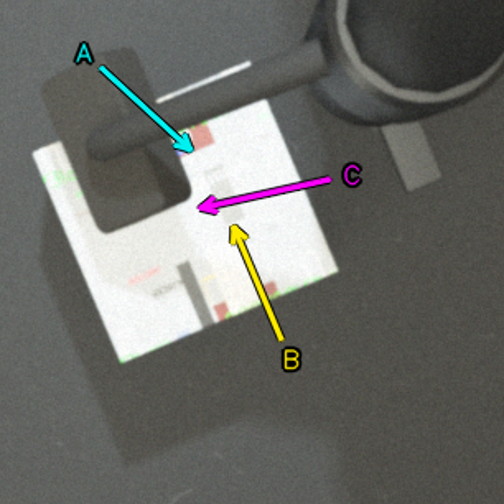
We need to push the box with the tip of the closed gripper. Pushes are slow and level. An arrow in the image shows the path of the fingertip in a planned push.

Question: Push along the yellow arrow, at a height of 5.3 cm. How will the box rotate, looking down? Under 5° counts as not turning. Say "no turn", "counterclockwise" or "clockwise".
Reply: counterclockwise
